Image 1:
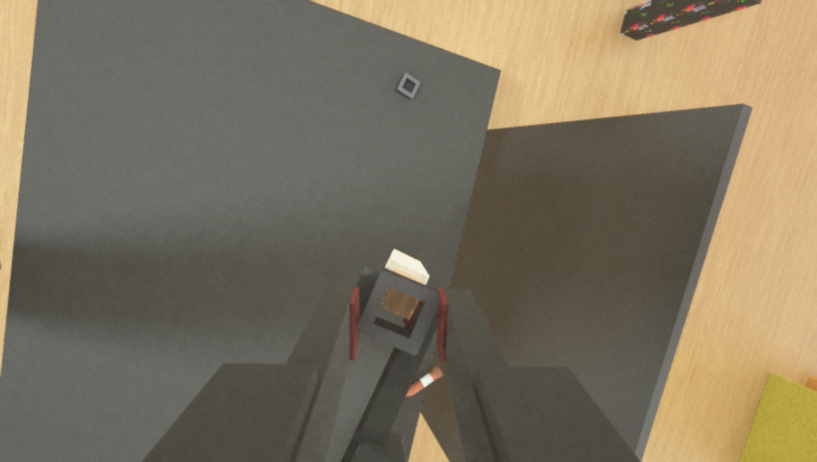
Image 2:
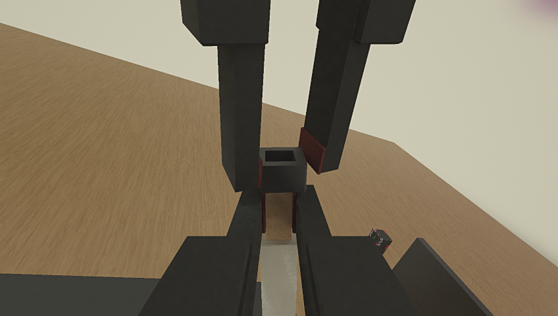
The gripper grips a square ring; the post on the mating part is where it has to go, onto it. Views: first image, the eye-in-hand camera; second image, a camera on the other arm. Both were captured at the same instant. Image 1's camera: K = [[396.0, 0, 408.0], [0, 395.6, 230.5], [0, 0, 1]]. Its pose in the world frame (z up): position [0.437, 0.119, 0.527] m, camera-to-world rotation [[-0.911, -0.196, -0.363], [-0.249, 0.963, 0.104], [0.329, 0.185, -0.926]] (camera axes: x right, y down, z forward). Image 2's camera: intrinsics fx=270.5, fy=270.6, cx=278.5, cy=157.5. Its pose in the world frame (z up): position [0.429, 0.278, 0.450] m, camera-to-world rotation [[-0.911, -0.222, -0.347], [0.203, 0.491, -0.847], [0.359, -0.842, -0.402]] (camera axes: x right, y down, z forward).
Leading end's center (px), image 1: [398, 306]
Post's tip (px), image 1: [401, 298]
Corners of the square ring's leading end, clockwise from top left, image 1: [382, 266], [438, 289], [414, 345], [359, 322]
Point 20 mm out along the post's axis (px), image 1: [401, 307]
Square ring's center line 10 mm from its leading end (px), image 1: [399, 310]
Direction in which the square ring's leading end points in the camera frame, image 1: [-0.04, 0.01, 1.00]
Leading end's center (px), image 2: [279, 181]
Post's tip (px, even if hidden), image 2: [278, 182]
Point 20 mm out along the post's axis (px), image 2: [278, 146]
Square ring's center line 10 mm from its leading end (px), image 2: [279, 163]
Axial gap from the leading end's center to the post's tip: 2.1 mm
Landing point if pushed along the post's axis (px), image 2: [279, 184]
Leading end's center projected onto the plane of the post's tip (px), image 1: [398, 305]
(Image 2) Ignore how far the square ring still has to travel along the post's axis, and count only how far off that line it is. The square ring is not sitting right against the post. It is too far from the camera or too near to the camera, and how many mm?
Too near to the camera, by 3.0 mm.
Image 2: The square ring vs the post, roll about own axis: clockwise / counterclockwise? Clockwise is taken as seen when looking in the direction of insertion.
Counterclockwise
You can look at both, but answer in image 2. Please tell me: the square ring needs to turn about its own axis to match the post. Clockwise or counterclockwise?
Clockwise
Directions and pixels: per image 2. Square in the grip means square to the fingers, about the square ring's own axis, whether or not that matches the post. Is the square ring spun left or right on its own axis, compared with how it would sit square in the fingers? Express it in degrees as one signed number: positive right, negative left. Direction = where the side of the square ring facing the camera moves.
-22.0
